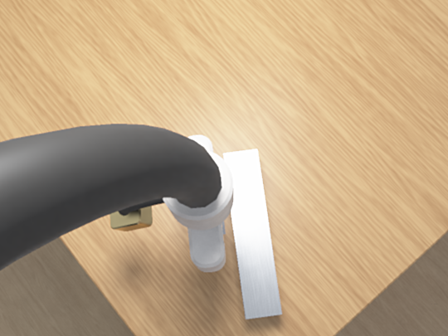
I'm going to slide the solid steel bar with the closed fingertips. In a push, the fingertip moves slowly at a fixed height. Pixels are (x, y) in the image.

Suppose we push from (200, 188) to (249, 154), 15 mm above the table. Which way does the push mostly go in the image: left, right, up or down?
right

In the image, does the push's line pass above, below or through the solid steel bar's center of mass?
Above it

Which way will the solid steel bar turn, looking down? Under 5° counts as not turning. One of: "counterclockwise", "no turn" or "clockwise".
clockwise
